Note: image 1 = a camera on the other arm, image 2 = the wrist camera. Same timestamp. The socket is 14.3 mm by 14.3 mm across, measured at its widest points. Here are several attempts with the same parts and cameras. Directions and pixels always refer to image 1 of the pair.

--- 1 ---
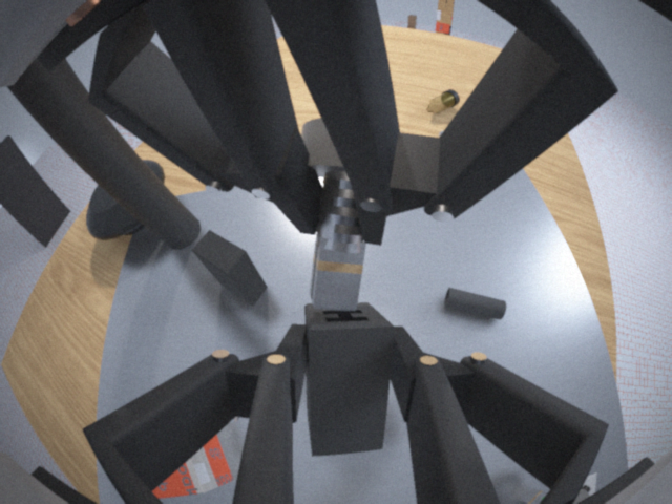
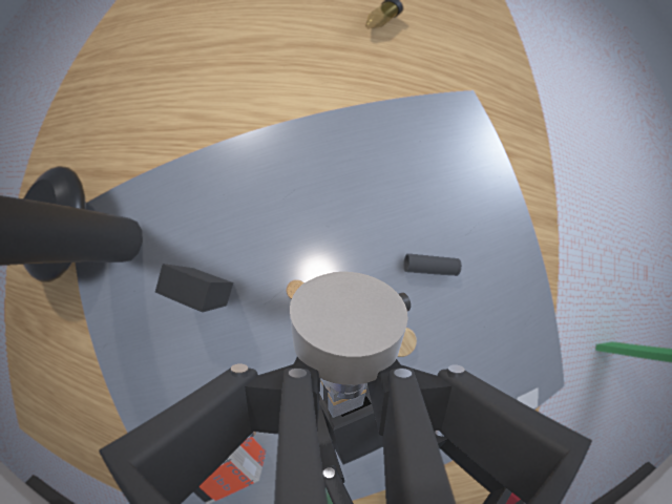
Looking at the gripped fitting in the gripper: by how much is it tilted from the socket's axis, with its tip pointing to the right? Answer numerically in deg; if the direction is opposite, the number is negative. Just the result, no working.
-6.3

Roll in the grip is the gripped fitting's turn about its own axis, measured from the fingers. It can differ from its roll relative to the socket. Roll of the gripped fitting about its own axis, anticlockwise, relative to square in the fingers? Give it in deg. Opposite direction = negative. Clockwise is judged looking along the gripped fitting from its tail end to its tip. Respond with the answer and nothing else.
25.5

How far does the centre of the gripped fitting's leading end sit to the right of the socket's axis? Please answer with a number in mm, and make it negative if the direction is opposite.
-4.6
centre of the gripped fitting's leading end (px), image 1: (331, 303)
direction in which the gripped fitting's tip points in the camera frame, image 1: [-0.13, 0.98, 0.12]

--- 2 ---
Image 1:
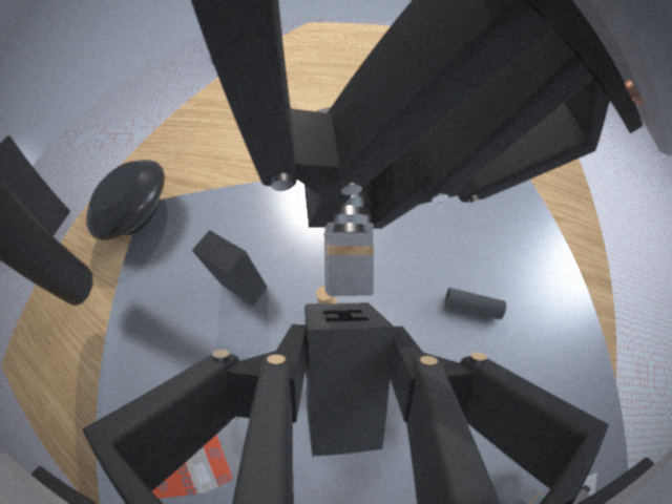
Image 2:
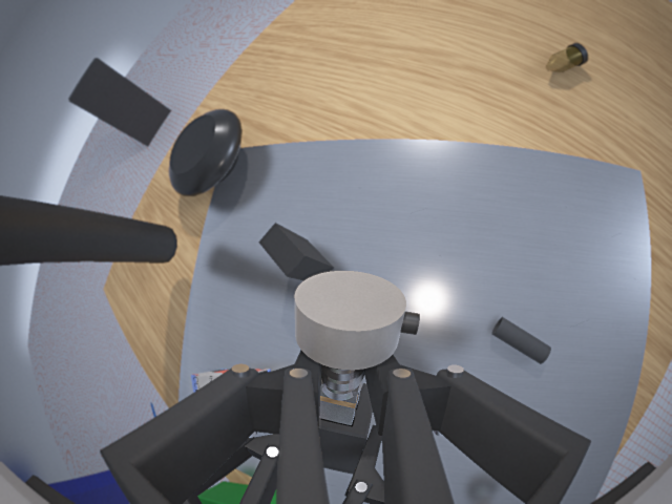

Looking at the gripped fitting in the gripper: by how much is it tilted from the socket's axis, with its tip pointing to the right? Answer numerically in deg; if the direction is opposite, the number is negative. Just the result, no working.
1.6

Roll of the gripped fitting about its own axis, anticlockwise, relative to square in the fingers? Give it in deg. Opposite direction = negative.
-15.4

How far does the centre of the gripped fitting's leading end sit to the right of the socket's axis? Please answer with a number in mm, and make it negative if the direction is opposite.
0.8
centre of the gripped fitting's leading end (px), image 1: (347, 293)
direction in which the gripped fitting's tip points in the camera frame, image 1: [0.01, 1.00, -0.05]

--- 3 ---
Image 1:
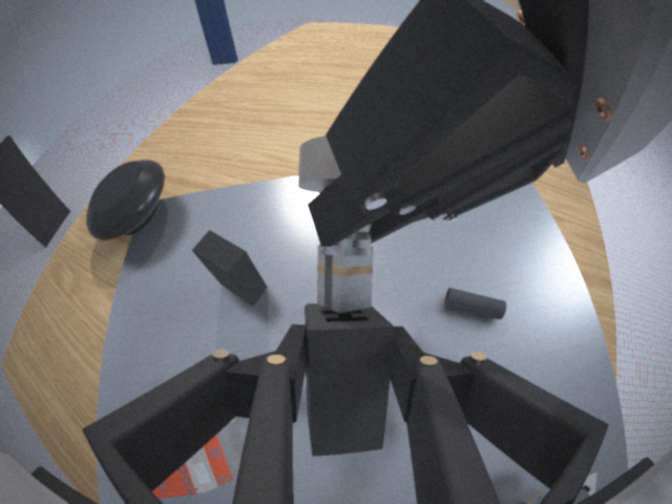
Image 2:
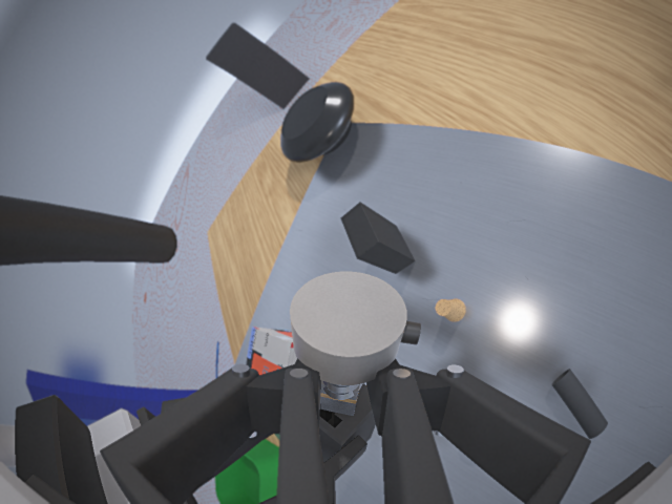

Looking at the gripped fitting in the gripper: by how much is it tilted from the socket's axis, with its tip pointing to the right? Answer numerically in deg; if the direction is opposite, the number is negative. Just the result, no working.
0.0

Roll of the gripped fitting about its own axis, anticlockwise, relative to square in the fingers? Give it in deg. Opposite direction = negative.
-13.7

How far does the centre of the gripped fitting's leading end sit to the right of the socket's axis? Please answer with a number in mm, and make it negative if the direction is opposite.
-0.4
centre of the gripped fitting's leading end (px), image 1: (343, 306)
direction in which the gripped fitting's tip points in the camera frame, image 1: [-0.02, 1.00, 0.05]
